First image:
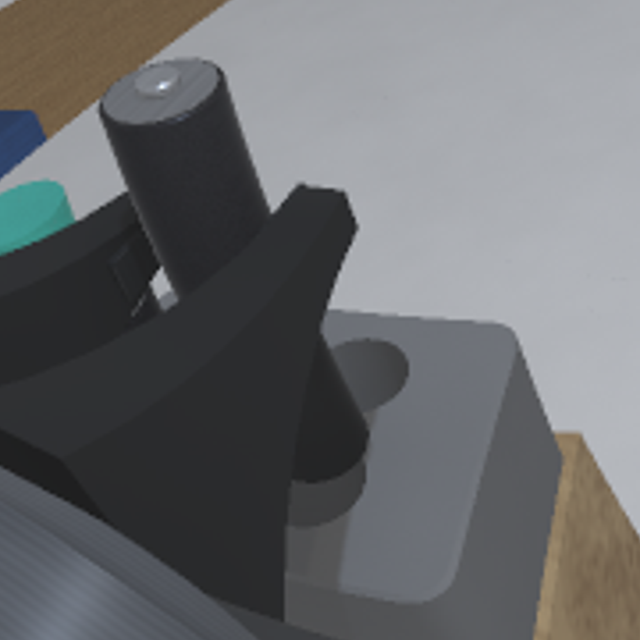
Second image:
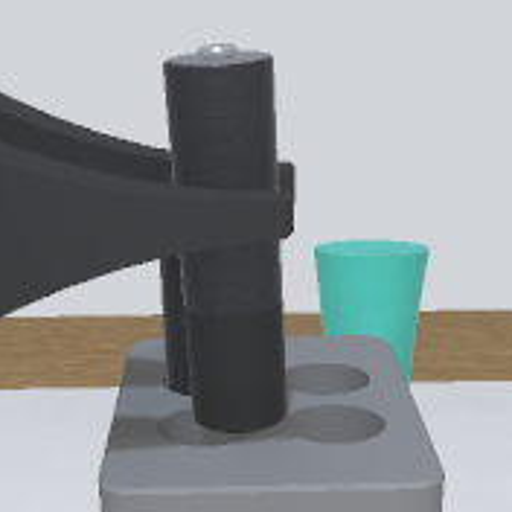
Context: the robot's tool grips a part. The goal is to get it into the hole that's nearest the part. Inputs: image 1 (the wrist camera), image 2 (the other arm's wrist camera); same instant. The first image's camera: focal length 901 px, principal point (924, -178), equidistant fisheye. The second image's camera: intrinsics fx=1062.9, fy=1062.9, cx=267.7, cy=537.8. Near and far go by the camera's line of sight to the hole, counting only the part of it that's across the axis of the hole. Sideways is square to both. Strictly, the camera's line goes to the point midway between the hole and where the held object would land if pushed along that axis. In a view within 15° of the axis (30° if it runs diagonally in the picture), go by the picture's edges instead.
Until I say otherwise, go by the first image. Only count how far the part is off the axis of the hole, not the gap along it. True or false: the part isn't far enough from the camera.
False
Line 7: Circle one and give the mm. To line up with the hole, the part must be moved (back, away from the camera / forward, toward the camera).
Forward, toward the camera, 4 mm
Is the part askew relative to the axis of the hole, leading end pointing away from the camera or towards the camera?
Away
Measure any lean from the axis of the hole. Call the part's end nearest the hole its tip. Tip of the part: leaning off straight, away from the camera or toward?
Away
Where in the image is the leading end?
(318, 441)
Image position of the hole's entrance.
(309, 479)
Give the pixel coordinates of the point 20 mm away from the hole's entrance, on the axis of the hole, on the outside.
(241, 361)
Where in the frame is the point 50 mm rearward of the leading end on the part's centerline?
(159, 88)
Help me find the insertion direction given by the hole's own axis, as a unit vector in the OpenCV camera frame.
[0.02, 0.98, 0.19]
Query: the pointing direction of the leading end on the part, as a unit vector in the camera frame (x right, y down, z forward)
[-0.01, 0.97, 0.23]
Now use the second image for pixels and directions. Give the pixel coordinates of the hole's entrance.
(207, 425)
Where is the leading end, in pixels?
(240, 415)
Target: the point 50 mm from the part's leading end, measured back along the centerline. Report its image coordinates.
(217, 56)
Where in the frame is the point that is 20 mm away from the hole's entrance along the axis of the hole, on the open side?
(202, 297)
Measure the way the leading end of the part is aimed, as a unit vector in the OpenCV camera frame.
[0.04, 0.86, 0.51]
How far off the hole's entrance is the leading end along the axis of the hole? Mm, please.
2 mm
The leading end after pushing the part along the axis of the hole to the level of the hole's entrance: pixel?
(240, 425)
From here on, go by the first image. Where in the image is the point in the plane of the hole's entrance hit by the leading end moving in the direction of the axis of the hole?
(323, 450)
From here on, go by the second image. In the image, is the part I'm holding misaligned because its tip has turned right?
Yes
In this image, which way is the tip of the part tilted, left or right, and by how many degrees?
Right, 2 degrees
